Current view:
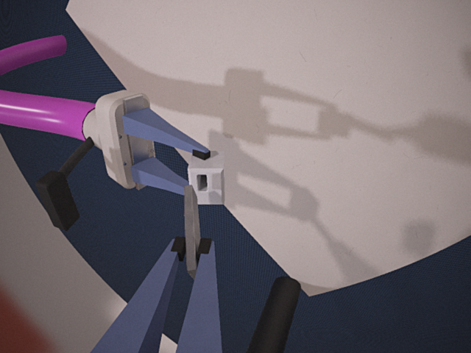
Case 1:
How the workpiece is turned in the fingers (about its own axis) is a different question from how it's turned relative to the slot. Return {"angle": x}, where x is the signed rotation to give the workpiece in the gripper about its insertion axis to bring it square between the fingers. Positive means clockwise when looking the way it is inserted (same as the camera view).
{"angle": 11}
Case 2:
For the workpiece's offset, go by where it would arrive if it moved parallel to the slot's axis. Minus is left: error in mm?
-7.8 mm
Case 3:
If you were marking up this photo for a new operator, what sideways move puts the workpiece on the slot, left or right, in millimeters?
Right, 7.8 mm
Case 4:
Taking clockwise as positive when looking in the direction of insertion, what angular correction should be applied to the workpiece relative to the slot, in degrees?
12°
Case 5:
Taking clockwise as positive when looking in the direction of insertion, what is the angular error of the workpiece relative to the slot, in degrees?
-12°
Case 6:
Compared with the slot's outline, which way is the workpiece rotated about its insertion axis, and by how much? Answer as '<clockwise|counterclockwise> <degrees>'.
counterclockwise 12
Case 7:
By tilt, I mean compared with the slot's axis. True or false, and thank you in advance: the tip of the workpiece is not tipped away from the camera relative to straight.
True
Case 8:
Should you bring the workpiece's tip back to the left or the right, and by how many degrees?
The right, 10°
